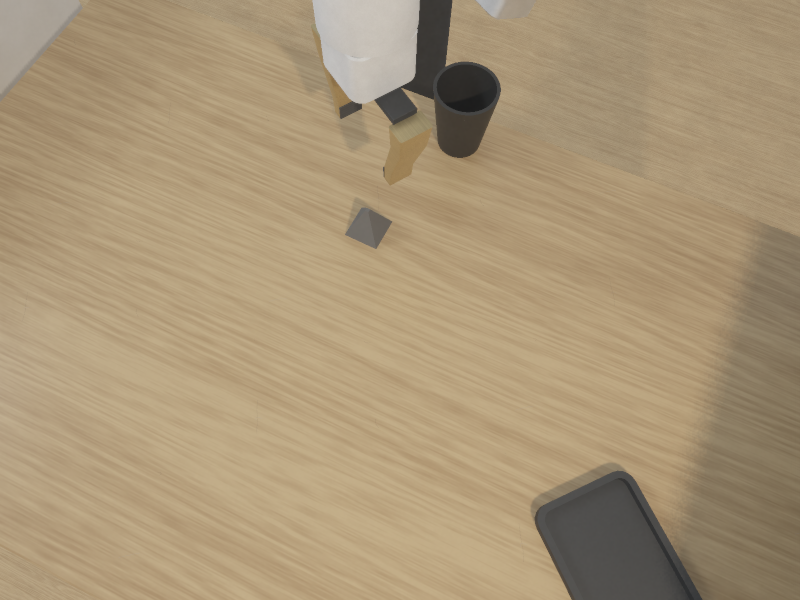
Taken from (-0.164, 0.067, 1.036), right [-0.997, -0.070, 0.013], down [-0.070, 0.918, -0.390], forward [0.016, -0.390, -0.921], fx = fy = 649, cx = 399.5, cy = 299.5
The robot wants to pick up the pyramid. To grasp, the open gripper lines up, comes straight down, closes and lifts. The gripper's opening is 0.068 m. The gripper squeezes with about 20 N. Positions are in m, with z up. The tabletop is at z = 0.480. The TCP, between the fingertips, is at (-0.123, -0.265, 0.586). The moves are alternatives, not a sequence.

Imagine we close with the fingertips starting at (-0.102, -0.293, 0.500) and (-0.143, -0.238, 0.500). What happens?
It slips out of the fingers as they lift.

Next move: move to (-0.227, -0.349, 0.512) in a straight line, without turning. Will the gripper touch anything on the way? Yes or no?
Yes

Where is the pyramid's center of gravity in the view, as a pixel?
(368, 223)

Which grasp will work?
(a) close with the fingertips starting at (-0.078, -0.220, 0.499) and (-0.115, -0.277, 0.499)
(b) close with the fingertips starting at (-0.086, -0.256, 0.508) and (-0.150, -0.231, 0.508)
(b)

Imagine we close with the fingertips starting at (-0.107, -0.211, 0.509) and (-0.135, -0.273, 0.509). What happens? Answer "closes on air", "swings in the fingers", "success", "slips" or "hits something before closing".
success

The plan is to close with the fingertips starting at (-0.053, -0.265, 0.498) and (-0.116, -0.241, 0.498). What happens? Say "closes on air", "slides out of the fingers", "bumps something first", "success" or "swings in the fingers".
bumps something first
